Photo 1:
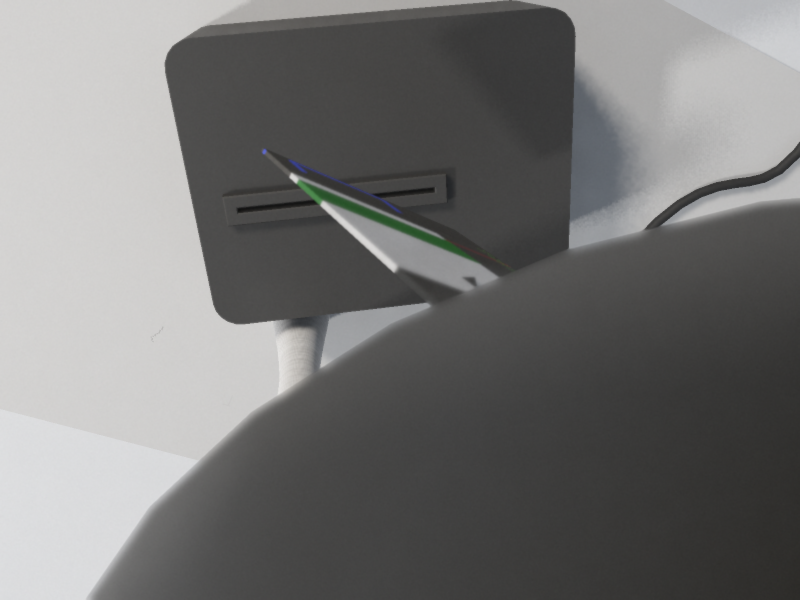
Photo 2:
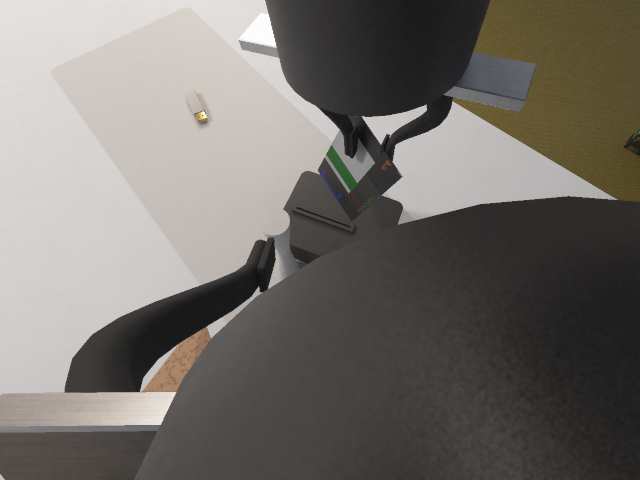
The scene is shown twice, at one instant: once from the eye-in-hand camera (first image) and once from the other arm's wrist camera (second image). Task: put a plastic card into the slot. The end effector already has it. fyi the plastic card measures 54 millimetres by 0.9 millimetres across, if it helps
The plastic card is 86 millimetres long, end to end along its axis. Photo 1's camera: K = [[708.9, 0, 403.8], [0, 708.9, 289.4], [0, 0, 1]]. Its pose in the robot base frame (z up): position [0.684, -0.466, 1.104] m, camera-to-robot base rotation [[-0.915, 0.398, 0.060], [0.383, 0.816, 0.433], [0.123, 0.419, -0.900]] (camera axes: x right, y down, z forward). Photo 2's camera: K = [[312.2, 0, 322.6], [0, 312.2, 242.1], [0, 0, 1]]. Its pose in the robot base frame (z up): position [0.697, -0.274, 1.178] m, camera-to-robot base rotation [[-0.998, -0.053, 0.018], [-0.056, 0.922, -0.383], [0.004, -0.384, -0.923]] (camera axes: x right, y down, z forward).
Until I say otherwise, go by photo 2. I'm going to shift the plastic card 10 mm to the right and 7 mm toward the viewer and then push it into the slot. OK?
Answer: No. That move goes the wrong way. Swing the plastic card's rear end 15.7° to the left and 6.7° away from the viewer, pivoting on its tip. Twist it 32.6° anticlockwise, as seen from its rear end. Move the plastic card 10 mm to the left and 7 mm toward the viewer. Then push it straight in.

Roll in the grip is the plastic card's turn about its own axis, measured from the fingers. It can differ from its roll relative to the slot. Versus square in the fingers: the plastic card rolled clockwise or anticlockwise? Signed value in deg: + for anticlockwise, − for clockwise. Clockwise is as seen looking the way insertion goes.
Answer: -28.9

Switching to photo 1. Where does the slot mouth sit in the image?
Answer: (337,200)

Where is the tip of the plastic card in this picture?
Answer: (365,193)

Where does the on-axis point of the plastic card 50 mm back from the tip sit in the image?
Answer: (468,269)

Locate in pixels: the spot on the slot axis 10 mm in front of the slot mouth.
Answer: (339,212)

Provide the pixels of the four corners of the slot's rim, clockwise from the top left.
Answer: (240,208), (432,188), (432,193), (241,213)

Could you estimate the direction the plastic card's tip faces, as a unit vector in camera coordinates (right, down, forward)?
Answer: [-0.41, -0.38, 0.83]

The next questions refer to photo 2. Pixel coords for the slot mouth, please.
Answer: (323,217)

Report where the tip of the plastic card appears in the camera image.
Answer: (334,195)

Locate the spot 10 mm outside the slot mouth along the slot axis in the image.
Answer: (323,212)

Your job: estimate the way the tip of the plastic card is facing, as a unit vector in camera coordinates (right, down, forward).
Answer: [-0.27, 0.25, 0.93]

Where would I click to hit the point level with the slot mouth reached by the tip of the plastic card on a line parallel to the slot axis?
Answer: (333,210)

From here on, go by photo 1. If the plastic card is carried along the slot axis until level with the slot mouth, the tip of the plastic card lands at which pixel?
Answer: (358,163)
